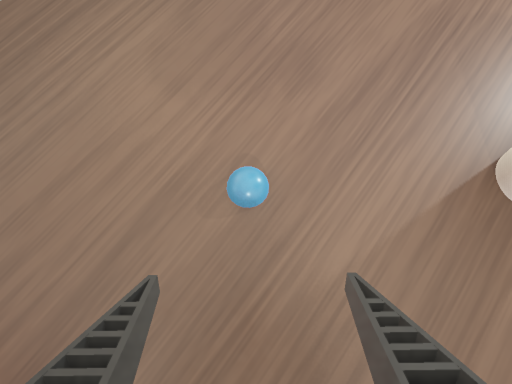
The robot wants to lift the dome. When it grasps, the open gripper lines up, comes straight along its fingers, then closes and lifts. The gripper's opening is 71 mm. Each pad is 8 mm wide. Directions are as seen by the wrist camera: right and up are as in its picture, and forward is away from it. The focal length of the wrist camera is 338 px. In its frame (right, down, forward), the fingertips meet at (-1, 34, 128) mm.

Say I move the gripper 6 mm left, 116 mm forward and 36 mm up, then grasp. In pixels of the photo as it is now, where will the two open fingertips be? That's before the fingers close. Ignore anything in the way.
(197, 189) and (295, 188)

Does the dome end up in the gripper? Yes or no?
No

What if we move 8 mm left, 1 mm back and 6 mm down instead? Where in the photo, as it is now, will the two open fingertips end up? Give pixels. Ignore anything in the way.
(135, 299) and (324, 296)

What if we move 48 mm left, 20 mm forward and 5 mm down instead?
(63, 281) and (225, 279)

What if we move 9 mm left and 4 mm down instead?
(135, 295) and (322, 292)
